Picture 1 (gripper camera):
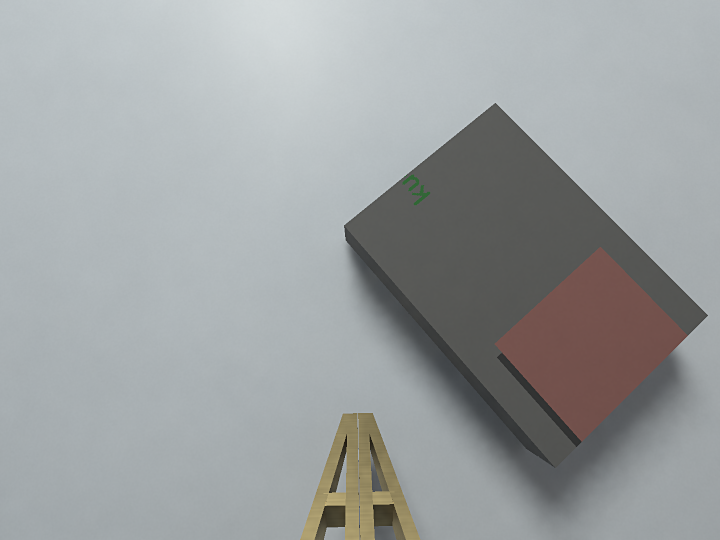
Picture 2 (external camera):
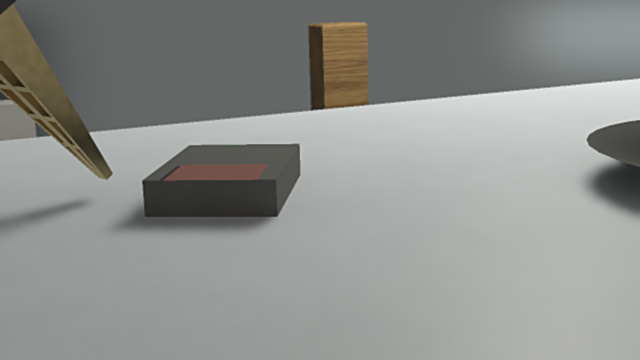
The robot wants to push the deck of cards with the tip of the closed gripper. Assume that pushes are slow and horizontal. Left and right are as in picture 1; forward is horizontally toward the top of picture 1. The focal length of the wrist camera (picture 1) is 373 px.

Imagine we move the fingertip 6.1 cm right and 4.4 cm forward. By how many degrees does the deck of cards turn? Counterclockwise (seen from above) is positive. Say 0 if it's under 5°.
20
